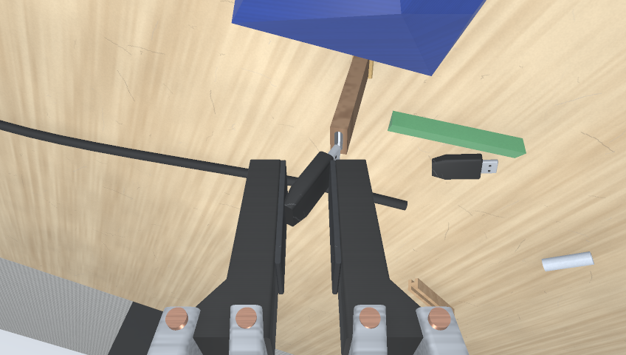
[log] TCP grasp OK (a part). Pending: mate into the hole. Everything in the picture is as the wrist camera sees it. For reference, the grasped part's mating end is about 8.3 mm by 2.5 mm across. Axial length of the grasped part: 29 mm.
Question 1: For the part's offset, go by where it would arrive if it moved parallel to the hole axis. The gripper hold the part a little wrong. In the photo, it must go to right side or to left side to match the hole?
Left side
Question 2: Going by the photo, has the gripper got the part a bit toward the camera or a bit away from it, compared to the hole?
A bit away from the camera, 2 mm.
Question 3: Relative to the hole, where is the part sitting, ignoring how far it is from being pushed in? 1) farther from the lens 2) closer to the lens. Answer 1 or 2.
1
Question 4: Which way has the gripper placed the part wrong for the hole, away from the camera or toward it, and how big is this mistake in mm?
Away from the camera, 2 mm.
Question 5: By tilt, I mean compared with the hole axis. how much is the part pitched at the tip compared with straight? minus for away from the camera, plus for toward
+4°
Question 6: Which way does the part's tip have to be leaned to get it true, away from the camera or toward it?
Away
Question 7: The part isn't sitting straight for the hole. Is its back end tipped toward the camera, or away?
Away
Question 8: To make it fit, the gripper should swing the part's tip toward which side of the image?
Left
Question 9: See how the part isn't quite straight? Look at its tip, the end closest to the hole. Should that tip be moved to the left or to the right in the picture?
Left
